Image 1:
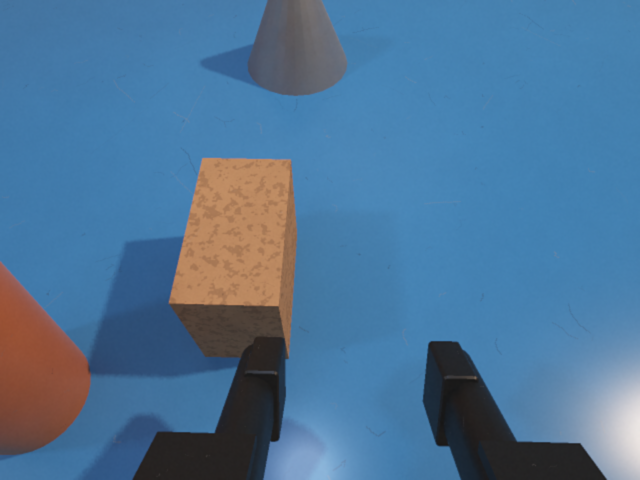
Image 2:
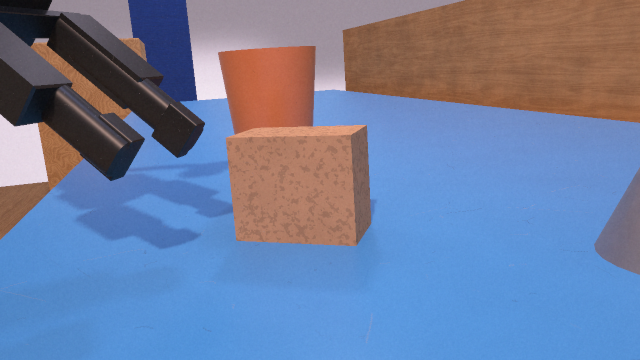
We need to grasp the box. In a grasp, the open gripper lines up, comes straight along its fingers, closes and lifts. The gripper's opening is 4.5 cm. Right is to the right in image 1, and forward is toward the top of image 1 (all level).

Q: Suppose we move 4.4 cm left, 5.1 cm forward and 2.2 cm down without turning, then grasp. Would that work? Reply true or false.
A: true
